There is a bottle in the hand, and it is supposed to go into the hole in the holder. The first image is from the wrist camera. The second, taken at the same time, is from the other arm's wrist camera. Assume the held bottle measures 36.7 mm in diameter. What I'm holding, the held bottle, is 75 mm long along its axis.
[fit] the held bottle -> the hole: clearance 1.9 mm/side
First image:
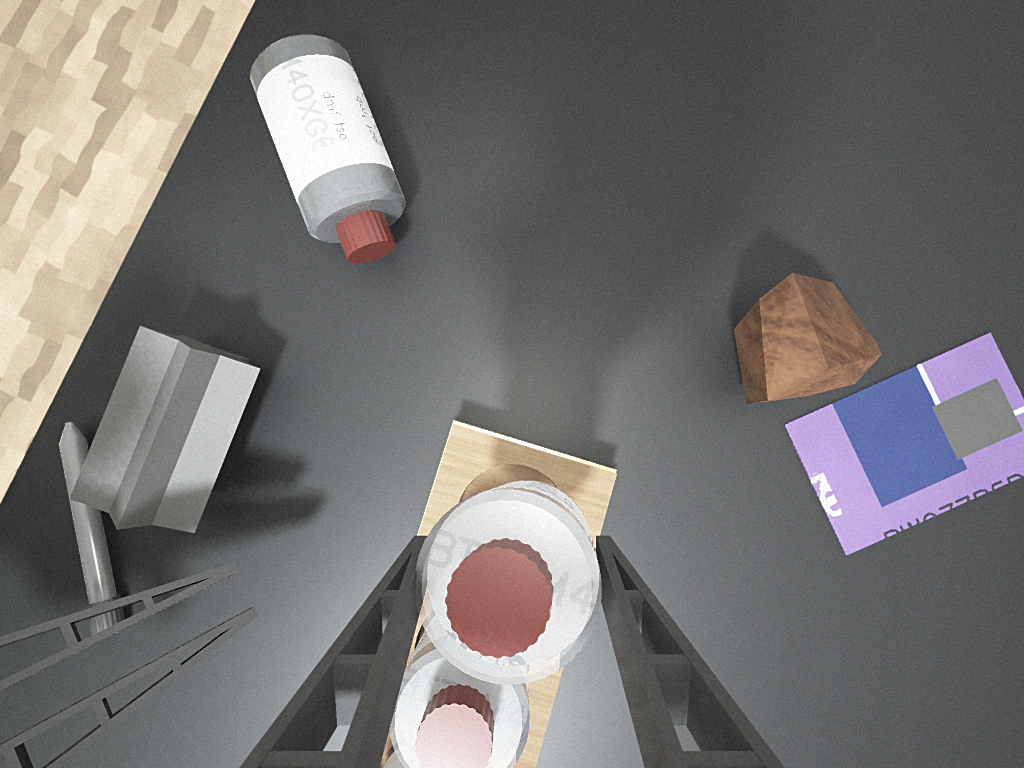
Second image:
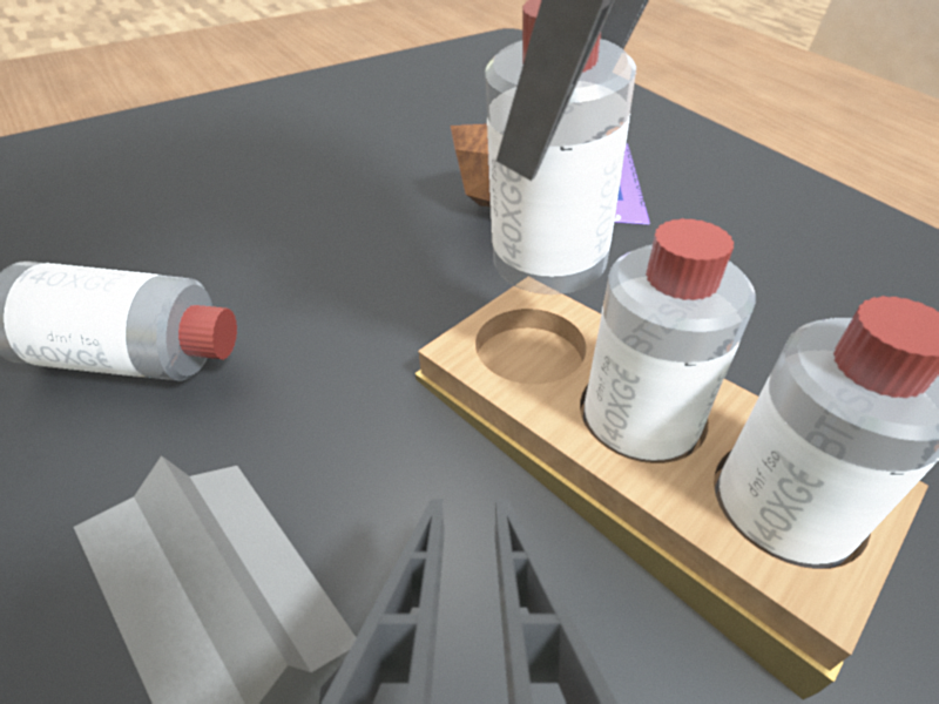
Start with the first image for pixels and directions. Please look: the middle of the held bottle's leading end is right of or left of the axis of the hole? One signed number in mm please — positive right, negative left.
5.0

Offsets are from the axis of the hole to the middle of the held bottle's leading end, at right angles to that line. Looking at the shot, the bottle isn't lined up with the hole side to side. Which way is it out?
Right

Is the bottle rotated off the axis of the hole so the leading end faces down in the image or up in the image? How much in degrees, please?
0 degrees

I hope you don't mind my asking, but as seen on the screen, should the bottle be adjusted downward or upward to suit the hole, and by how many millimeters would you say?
Upward, 2.6 mm

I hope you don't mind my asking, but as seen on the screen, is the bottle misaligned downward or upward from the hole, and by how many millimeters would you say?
Downward, 2.6 mm
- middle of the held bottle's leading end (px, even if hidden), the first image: (528, 542)
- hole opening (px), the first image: (511, 521)
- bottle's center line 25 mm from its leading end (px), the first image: (521, 555)
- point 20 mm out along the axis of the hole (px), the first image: (511, 527)
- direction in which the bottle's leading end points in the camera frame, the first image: [0.10, 0.13, 0.99]
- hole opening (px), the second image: (530, 343)
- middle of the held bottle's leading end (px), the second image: (549, 260)
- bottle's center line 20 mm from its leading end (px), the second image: (552, 208)
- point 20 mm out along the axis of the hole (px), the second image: (533, 300)
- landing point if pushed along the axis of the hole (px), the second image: (542, 337)
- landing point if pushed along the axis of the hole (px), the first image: (525, 528)

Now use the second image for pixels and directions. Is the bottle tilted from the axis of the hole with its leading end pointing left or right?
right

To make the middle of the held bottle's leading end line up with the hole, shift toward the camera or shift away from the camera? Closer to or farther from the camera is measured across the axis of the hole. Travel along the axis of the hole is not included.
toward
